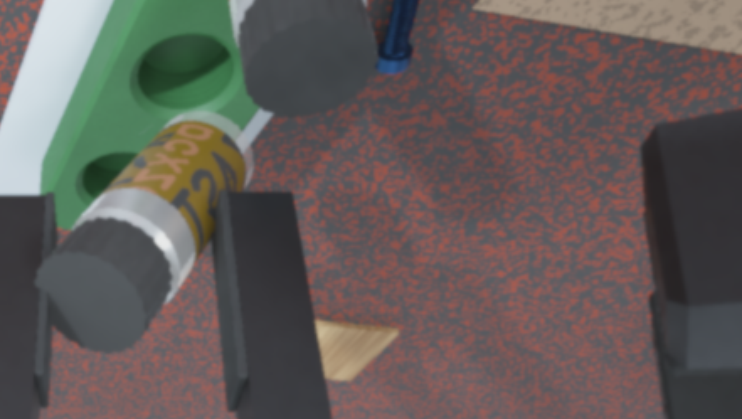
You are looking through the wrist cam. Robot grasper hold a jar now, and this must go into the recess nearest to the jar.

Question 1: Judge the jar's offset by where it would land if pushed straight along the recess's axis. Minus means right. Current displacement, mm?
-3.2 mm
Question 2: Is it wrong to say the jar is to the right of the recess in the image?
No
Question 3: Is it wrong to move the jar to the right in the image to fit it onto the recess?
Yes
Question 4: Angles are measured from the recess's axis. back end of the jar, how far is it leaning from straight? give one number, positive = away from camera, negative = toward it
-23°
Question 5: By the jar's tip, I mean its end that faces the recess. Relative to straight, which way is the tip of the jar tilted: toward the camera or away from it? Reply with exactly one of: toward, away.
away
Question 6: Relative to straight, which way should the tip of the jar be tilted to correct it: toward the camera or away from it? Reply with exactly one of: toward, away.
toward
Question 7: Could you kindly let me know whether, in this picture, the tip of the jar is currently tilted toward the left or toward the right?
The tip is tilted toward the right.
